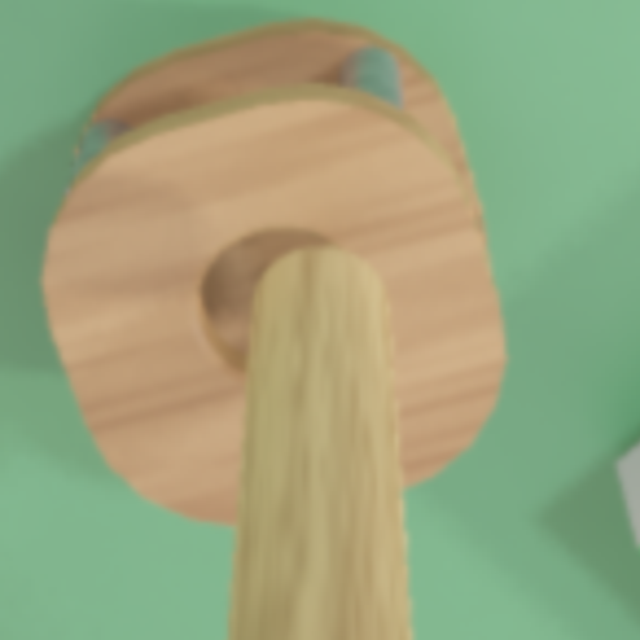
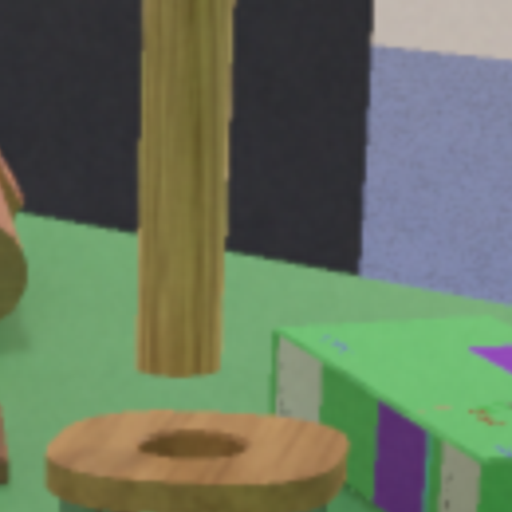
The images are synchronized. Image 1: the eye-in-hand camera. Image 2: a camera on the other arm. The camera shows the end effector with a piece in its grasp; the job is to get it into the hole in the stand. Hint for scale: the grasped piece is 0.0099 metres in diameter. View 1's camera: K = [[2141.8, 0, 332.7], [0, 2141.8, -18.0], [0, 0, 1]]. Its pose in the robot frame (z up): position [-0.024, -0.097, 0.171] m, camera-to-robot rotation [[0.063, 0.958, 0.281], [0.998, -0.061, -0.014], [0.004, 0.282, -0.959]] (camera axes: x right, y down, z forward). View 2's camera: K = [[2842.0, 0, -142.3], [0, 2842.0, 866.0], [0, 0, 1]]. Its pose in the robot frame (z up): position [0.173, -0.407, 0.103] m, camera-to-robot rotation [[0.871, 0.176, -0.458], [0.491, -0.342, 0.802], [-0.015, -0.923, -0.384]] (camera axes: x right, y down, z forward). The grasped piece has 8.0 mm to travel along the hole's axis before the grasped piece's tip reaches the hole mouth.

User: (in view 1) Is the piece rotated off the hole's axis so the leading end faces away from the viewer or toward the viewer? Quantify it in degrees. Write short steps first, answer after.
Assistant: Leading end at (320, 310)
30 mm back along its center line: (319, 528)
If it were straight, that would be at (319, 528)
The difference has a component of 0.1 px away from the viewer
At about 15.05 px/mm, that's 0.1 / 15.05 = 0.0 mm
Its back end leans asin(0.0 / 30) = 0° that way
Answer: 0°
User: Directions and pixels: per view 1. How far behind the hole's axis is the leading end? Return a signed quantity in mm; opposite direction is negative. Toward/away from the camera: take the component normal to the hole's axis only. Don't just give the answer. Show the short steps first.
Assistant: View 1: leading end at (320, 310), hole at (279, 309)
View 2: leading end at (178, 367), hole at (192, 444)
Let g be the gap along the axis, d the offset away from view 1's camera, and s the offset to the right in view 1
s ≈ 3.0 mm
In view 1 it looks -0.1 mm out along the axis: 0.42 g + 0.91 d - 0.02 s = -0.1
In view 2 it looks 8.8 mm out along the axis: 0.97 g - 0.11 d + 0.22 s = 8.8
Solving: g = 8.0 mm, d = -3.7 mm
Answer: -3.7
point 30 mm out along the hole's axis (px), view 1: (270, 512)
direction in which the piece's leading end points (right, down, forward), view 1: [0.00, -0.28, 0.96]
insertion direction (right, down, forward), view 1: [0.00, -0.28, 0.96]
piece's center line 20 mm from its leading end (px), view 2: (183, 194)
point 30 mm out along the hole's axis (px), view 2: (199, 183)
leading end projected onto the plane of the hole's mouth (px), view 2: (176, 434)
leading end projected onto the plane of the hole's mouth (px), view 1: (321, 265)
